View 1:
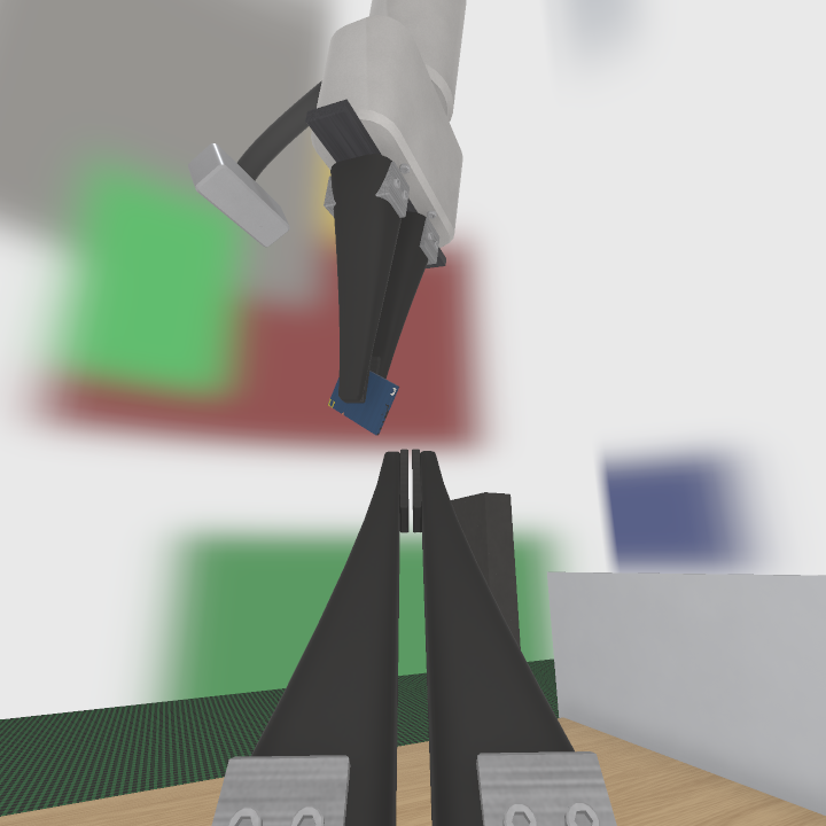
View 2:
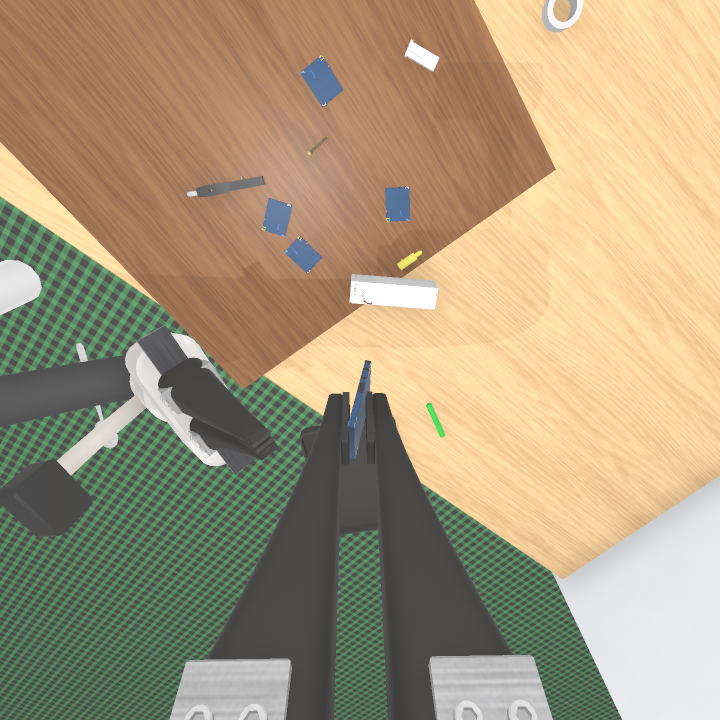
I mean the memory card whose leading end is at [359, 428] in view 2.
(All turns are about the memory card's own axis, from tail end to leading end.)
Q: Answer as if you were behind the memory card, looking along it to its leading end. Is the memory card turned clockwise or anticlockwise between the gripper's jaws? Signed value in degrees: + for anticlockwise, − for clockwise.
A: -14
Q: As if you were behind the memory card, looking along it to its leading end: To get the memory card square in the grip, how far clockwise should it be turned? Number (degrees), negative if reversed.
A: -14
